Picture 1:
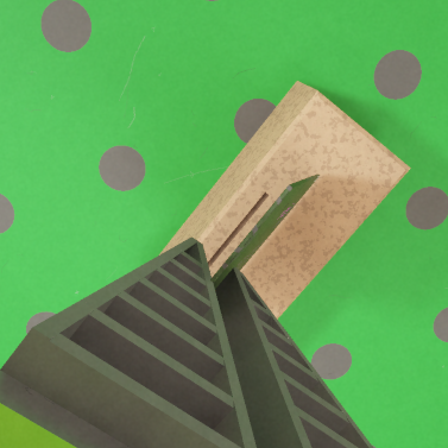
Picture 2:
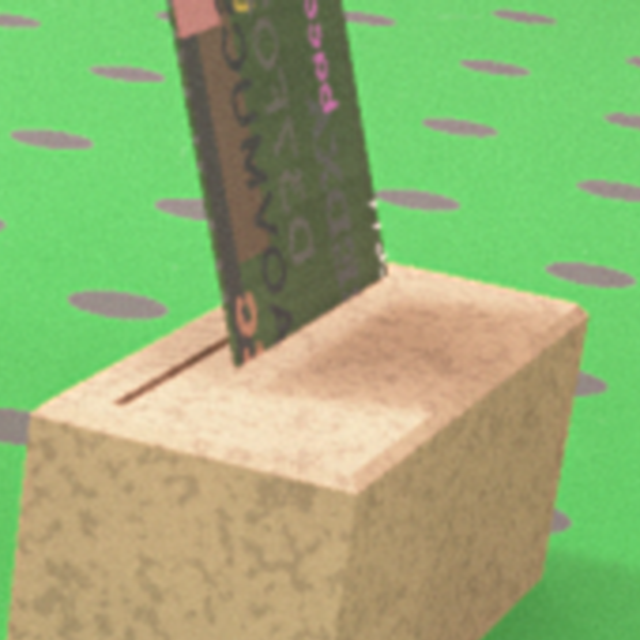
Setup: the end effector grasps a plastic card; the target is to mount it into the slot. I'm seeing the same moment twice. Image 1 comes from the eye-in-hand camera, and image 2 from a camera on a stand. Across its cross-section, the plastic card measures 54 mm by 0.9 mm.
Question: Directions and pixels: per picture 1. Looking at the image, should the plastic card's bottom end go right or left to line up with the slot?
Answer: Left
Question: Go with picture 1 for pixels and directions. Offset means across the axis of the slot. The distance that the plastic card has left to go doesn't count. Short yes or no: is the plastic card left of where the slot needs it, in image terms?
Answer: No
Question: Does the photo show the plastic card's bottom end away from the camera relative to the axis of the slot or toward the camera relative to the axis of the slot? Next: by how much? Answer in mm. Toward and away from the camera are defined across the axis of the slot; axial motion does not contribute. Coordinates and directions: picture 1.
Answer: Toward, 3.5 mm
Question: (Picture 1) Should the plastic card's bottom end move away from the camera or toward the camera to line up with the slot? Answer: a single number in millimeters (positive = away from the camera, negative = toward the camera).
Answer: 3.5
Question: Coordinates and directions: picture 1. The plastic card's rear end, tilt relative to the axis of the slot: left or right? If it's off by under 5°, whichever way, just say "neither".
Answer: Left
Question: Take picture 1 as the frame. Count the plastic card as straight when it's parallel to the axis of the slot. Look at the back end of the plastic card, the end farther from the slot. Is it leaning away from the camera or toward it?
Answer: Toward it
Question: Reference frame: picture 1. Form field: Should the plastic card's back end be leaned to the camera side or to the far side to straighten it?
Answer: The back end should be leaned 15° to the far side.
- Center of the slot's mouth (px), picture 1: [214, 257]
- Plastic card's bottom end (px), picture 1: [264, 239]
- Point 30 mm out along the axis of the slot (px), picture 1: [218, 295]
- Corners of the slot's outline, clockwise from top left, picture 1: [263, 193], [267, 196], [168, 317], [164, 315]
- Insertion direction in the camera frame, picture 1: [-0.04, -0.32, 0.95]
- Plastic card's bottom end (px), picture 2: [315, 320]
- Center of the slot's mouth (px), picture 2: [205, 353]
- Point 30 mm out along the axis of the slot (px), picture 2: [237, 107]
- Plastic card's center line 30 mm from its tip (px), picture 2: [273, 77]
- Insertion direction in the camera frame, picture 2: [-0.12, 0.89, 0.43]
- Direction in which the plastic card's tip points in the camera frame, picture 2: [0.19, 0.93, 0.32]
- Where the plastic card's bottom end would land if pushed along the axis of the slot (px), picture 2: [312, 340]
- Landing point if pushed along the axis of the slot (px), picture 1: [263, 237]
